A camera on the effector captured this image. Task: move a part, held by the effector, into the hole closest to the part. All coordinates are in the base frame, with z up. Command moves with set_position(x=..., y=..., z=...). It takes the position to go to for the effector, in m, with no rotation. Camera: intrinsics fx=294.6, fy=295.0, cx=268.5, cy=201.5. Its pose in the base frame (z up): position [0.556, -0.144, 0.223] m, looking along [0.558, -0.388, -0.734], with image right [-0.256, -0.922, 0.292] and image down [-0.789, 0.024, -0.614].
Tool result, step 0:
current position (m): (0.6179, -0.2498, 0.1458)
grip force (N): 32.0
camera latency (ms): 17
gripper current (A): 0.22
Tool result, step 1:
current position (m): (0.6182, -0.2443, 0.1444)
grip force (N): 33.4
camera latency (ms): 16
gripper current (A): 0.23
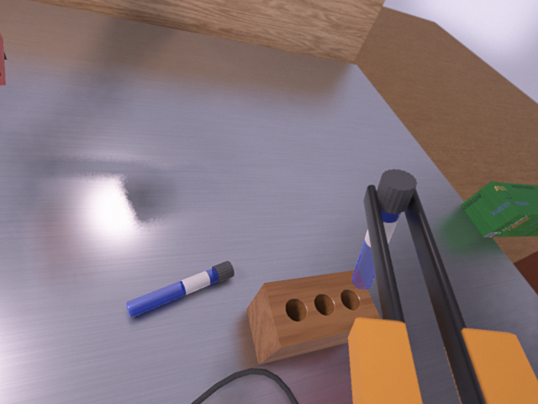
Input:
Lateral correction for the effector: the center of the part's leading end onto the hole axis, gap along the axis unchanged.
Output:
set_position(x=0.6191, y=-0.2376, z=0.1444)
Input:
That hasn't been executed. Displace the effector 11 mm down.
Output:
set_position(x=0.6182, y=-0.2443, z=0.1334)
